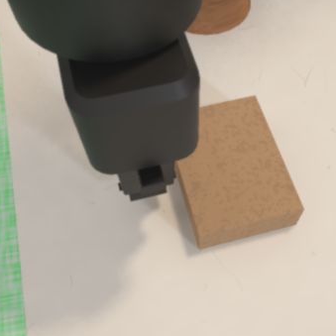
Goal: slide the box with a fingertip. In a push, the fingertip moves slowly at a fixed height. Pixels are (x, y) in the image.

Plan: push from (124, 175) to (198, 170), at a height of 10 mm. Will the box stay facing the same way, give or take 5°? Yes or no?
Yes
